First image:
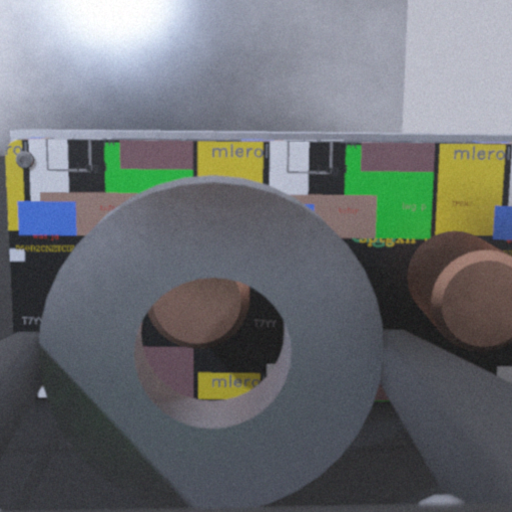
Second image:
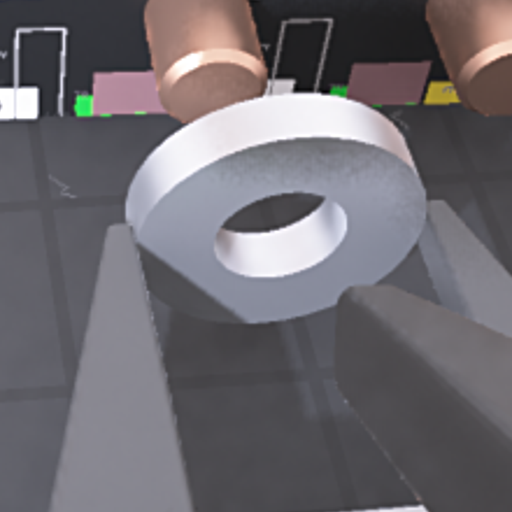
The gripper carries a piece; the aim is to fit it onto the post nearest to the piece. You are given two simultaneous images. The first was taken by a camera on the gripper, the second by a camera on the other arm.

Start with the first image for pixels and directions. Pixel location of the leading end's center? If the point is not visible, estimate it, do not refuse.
(213, 332)
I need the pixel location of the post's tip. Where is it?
(196, 300)
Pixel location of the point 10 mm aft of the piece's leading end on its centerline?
(213, 351)
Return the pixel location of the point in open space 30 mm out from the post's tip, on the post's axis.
(184, 343)
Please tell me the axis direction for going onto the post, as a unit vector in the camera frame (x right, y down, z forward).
[0.01, -0.16, 0.99]
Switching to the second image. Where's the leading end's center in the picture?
(266, 192)
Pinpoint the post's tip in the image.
(214, 94)
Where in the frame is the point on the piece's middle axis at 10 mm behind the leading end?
(278, 230)
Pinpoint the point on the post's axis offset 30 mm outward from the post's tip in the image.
(237, 196)
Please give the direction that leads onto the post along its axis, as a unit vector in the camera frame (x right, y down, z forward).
[-0.04, -0.69, 0.72]
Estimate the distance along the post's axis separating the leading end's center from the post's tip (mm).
31.5 mm
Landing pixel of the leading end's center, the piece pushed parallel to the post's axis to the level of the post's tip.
(240, 85)
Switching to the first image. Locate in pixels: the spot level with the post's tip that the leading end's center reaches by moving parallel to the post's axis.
(220, 289)
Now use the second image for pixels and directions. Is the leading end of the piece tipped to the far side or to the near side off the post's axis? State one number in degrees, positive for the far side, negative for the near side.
-1
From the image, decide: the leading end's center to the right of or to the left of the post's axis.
Right
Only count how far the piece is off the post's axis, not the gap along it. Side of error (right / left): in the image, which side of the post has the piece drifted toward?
Right
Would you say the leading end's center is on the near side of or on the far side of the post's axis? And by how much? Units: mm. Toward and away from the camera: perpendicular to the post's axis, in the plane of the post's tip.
Near side, 1.2 mm
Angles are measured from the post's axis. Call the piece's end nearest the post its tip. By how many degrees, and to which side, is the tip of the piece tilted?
3° to the left
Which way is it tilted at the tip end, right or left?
left
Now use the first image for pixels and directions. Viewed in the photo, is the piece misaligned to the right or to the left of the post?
Right
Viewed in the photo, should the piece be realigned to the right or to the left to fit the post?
Left
